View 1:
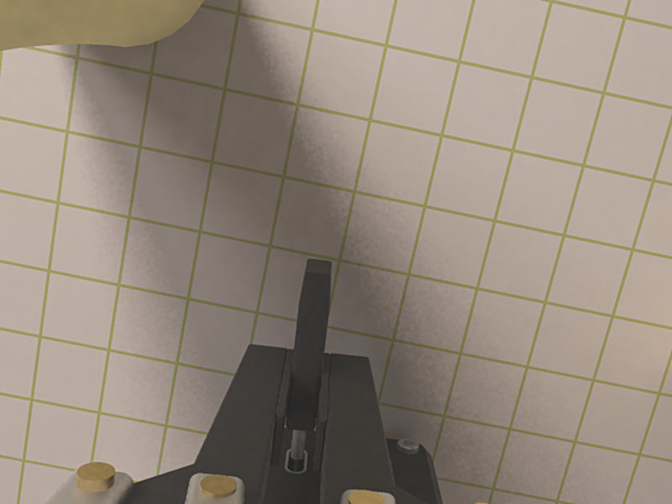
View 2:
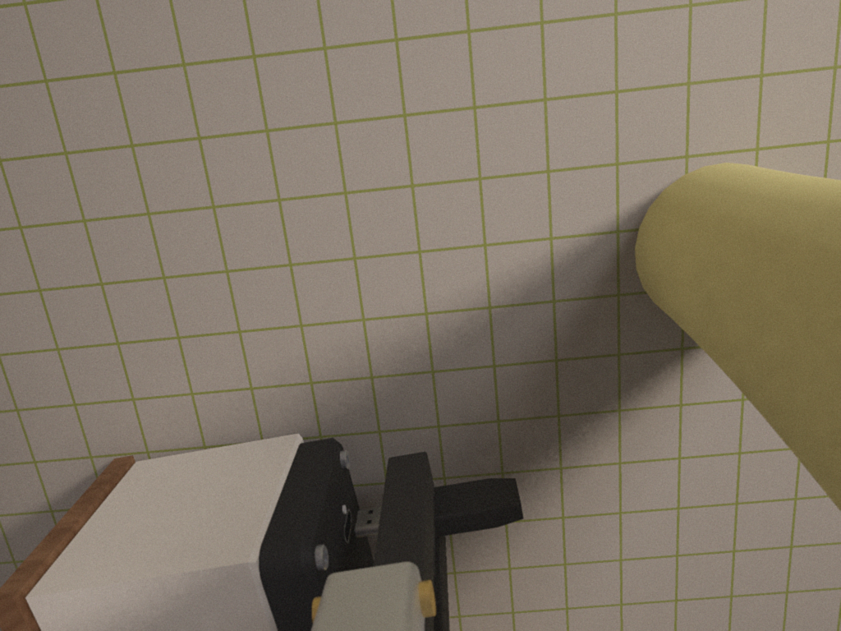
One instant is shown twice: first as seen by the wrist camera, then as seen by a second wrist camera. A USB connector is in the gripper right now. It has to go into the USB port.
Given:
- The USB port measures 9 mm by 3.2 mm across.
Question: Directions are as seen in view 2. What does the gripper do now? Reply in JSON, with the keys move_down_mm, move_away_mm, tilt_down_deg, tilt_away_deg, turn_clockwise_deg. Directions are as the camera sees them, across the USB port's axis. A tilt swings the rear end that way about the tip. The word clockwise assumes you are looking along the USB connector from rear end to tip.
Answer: {"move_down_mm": 0.1, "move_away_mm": -0.2, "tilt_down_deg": 0, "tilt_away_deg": 0, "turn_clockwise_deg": 0}

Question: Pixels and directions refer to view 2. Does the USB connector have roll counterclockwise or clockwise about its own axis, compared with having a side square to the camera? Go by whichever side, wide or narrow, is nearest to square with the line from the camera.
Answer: Counterclockwise
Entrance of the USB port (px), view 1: (296, 460)
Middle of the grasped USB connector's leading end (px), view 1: (297, 450)
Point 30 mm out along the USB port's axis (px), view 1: (312, 315)
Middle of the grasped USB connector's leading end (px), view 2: (357, 523)
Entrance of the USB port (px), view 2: (348, 525)
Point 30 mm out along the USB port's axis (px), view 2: (477, 504)
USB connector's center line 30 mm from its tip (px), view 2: (486, 503)
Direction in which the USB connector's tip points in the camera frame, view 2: [-0.98, 0.18, 0.08]
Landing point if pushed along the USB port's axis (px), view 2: (348, 525)
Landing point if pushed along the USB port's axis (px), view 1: (296, 460)

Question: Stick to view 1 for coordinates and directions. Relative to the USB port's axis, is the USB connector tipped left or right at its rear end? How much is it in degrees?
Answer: 0°

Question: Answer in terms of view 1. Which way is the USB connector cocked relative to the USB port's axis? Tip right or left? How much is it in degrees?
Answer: 0°
